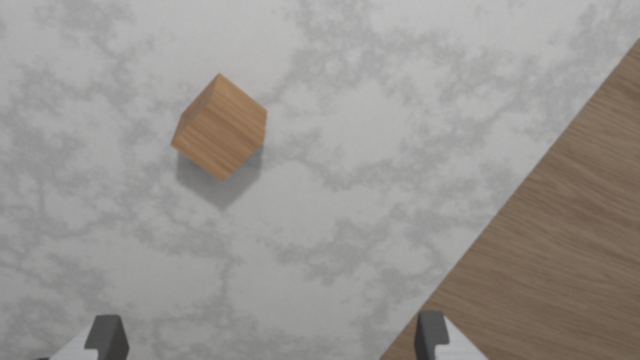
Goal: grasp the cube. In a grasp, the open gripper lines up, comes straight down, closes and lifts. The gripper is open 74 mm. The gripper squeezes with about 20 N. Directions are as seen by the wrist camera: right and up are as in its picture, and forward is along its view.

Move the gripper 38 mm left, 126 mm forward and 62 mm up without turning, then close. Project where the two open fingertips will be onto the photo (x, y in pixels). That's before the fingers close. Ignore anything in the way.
(138, 130) and (292, 129)

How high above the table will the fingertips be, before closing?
18 mm

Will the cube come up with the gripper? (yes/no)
yes

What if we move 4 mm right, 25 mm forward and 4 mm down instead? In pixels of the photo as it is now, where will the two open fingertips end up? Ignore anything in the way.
(166, 322) and (413, 319)

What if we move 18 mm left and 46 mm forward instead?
(120, 294) and (340, 292)

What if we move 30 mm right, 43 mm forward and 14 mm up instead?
(260, 255) and (482, 252)

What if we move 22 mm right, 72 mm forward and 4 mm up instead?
(247, 269) and (439, 267)

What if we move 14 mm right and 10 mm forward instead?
(190, 321) and (460, 318)
